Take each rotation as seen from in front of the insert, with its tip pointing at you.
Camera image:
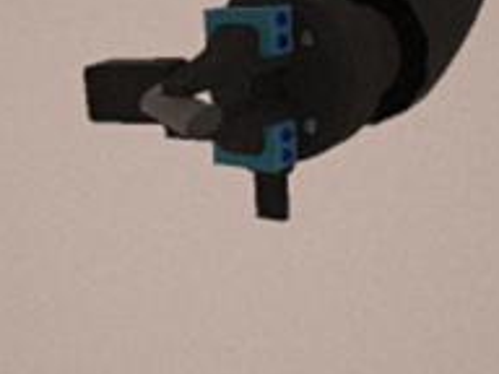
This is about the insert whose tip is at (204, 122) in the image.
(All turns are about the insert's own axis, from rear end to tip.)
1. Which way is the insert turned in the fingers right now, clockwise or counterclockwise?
counterclockwise

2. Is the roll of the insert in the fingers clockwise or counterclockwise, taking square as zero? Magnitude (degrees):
counterclockwise, 30°
